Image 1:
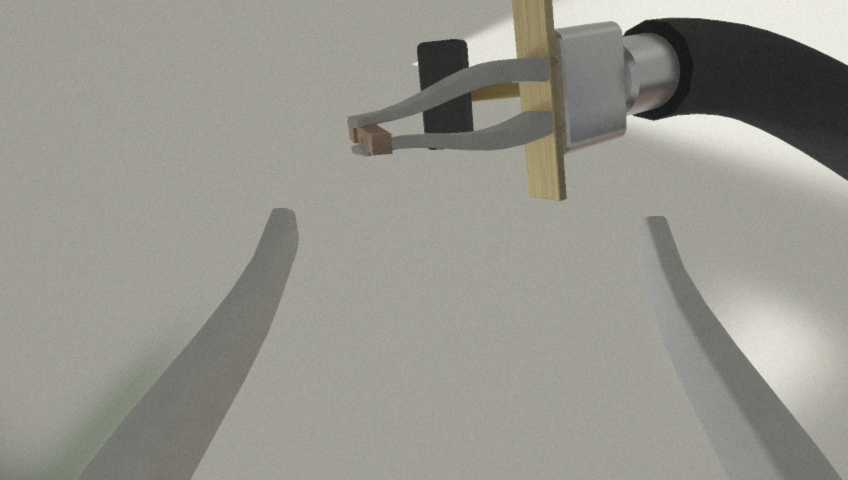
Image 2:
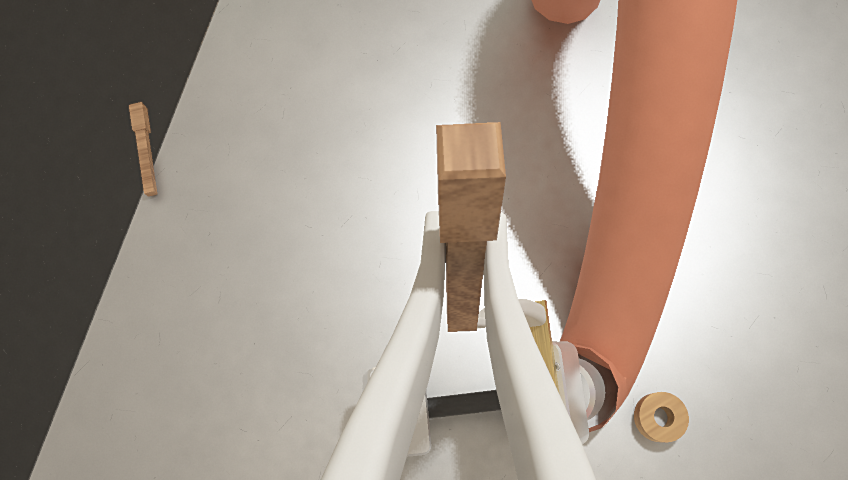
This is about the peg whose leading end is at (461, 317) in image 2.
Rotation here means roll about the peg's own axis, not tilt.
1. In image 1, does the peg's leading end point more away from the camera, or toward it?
toward
